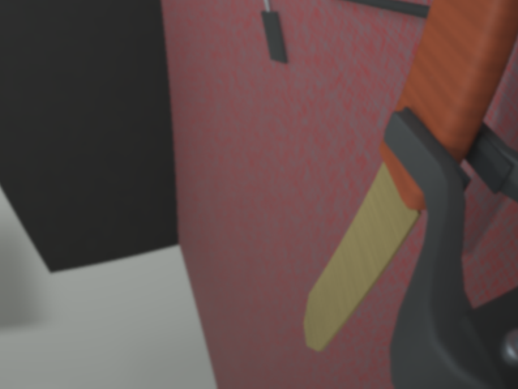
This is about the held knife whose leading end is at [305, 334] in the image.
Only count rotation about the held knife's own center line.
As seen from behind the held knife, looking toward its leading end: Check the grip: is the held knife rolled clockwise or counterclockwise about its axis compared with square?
Clockwise
